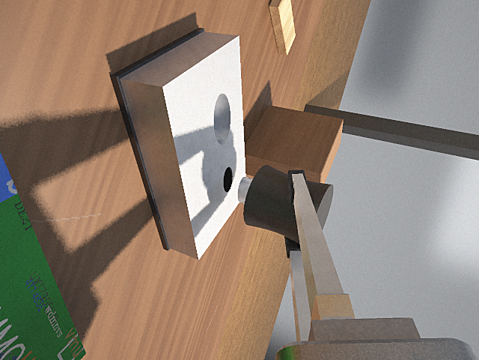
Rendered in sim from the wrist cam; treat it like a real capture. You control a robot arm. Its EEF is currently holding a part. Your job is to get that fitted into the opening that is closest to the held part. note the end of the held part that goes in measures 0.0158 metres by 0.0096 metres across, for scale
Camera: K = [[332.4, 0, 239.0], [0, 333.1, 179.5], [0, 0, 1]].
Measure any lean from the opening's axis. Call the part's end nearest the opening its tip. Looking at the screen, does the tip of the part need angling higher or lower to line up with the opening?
Lower
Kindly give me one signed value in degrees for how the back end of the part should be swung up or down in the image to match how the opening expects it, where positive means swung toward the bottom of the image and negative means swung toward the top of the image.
-3°
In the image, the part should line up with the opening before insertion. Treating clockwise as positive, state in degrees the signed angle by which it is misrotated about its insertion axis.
+16°
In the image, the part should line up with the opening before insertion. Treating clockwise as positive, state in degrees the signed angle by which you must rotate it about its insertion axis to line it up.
-16°
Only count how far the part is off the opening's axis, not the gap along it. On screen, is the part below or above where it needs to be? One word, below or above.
below
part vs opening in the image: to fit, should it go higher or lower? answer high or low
high
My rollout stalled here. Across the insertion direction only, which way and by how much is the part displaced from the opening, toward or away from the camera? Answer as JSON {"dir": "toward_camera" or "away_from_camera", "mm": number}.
{"dir": "toward_camera", "mm": 3.1}
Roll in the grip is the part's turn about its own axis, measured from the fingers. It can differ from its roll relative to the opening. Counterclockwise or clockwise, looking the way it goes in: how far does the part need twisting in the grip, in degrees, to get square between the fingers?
counterclockwise, 16 degrees
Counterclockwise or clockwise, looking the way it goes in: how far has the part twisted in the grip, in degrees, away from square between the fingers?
clockwise, 16 degrees
